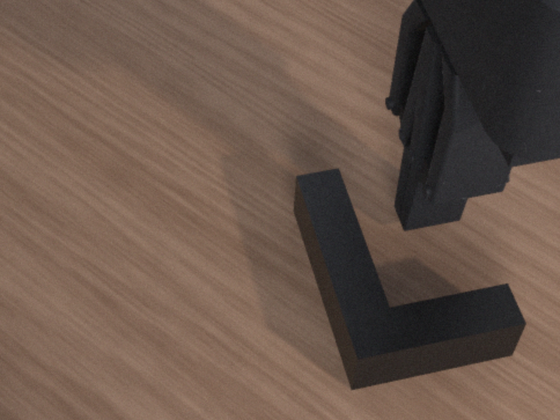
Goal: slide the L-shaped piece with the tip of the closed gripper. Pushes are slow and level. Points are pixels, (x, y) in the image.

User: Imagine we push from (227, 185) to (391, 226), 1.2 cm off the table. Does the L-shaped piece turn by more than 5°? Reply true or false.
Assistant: true

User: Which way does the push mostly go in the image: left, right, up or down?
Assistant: right
